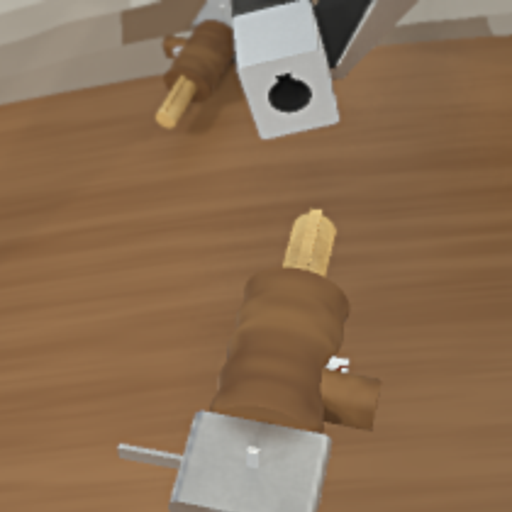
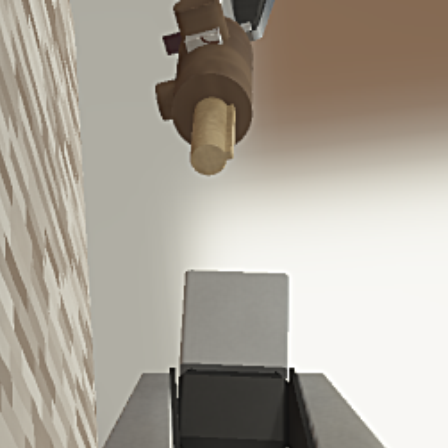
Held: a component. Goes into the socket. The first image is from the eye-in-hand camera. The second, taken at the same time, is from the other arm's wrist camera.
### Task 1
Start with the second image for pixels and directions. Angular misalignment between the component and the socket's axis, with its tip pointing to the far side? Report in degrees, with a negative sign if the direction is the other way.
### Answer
-16
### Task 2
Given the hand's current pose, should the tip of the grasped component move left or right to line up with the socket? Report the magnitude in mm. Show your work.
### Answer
Tip at (208, 160), socket at (235, 297)
Gap along the axis ≈ 24.3 mm
Pushed straight in, it lands at (201, 295)
Its miss has a component of 34.0 px left
Scale that way ≈ 7.23 px/mm
Offset = 34.0 / 7.23 = 4.7 mm
Answer: 4.7 mm right
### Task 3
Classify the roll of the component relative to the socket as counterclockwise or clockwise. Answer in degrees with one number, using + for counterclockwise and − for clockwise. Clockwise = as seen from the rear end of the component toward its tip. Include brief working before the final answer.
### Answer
Across its tip, its midline runs from (187, 164) to (229, 155)
Matched to the socket, that would run from (186, 159) to (230, 160)
So it's rolled about 16° clockwise
Answer: -16
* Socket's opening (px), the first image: (289, 95)
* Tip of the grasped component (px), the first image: (315, 227)
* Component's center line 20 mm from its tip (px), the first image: (286, 341)
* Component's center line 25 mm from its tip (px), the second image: (214, 77)
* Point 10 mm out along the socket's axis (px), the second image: (237, 238)
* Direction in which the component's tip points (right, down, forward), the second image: [-0.08, 0.73, -0.67]
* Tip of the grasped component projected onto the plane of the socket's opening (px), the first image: (298, 119)
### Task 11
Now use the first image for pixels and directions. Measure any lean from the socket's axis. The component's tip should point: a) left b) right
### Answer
a
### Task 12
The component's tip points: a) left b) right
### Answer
b
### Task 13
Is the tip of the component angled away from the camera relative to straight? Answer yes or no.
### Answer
no
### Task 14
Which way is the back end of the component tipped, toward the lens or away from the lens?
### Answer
Away from the lens
